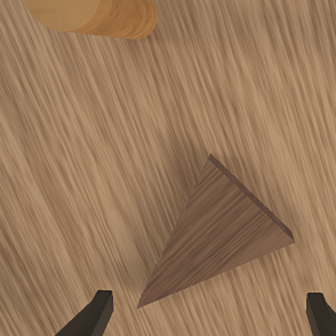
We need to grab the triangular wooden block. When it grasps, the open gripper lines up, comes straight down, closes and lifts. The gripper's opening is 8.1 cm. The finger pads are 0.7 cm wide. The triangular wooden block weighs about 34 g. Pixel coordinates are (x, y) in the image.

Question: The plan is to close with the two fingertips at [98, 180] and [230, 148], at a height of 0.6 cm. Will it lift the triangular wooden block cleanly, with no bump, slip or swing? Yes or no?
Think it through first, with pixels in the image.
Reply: Way in: clear.
The fingers overlap it by 1.0 cm from their tips.
They only catch its edge, so the first finger pushes it aside.
Answer: No
